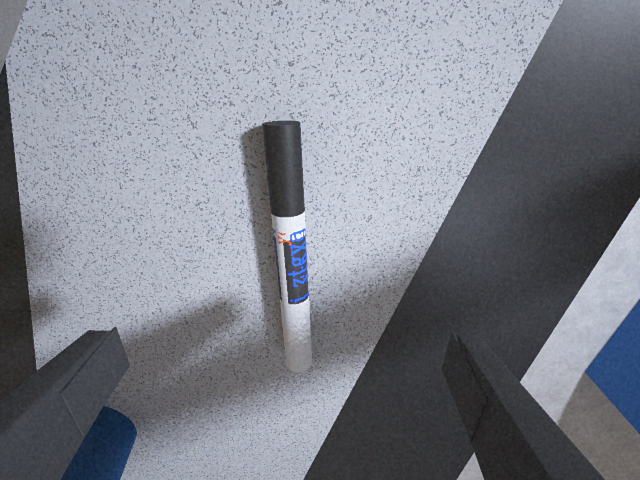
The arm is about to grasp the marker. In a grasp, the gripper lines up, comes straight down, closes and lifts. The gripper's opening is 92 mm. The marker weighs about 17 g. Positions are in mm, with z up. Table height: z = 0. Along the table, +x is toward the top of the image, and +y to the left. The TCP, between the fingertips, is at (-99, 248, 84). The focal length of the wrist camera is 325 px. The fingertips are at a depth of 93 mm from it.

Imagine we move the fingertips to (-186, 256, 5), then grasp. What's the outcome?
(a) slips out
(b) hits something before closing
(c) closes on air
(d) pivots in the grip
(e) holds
e
